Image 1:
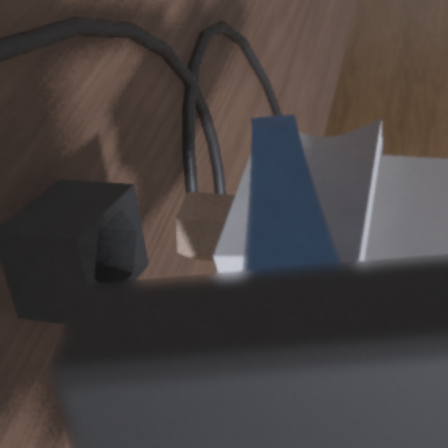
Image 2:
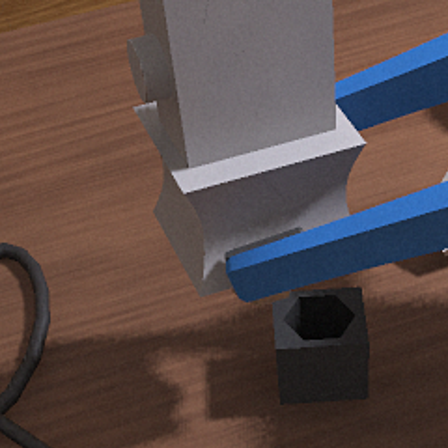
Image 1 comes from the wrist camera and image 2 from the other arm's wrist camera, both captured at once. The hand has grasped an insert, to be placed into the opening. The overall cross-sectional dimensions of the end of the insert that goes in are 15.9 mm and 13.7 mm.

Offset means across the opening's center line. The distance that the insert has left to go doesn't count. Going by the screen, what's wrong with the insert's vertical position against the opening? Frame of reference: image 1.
It's high
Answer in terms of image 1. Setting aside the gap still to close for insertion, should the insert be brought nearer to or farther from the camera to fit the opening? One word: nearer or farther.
nearer
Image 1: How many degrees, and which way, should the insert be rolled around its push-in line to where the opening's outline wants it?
19° clockwise.
